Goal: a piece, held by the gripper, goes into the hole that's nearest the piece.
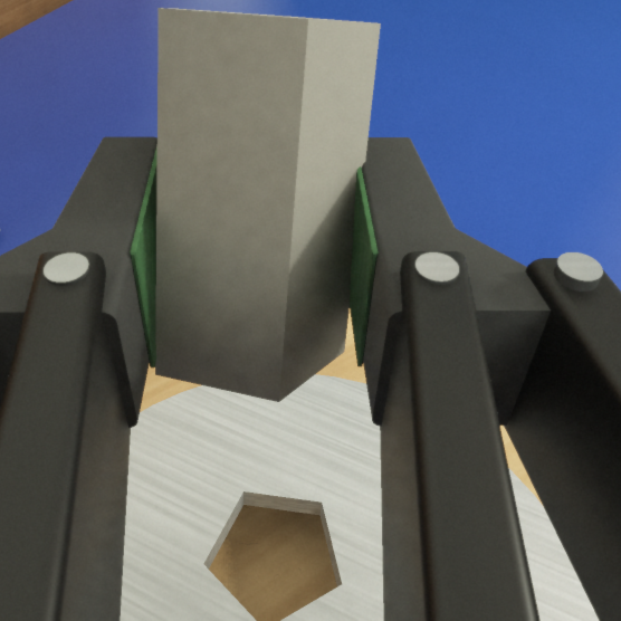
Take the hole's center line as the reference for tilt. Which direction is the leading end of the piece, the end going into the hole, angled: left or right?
left
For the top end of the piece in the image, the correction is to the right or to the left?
left
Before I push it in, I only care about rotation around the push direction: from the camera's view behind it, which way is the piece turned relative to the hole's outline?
Counterclockwise
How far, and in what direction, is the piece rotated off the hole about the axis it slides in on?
26 degrees counterclockwise
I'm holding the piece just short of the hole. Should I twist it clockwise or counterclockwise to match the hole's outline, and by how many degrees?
Clockwise, 26 degrees.
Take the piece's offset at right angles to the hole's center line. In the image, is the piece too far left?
Yes
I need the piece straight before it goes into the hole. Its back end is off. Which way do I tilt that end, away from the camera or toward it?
Toward the camera.
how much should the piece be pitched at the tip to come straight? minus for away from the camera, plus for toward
-21°
